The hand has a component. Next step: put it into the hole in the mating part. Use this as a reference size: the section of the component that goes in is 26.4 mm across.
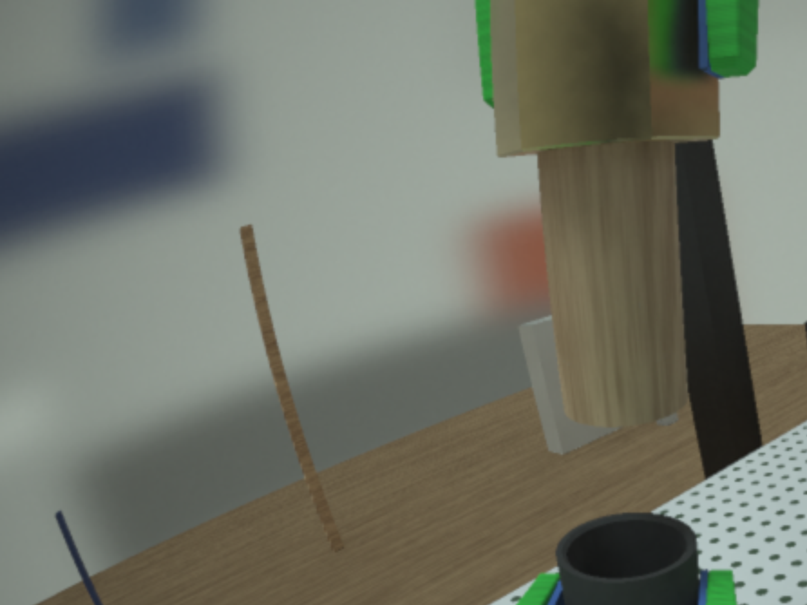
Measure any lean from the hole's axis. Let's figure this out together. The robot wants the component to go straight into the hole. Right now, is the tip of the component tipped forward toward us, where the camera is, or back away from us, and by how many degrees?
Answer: Back away from us, 5 degrees.
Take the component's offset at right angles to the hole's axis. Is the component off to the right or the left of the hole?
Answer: It's off to the right.
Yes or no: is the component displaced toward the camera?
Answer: No
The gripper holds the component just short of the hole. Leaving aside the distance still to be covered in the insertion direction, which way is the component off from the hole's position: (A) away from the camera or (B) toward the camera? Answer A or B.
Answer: A
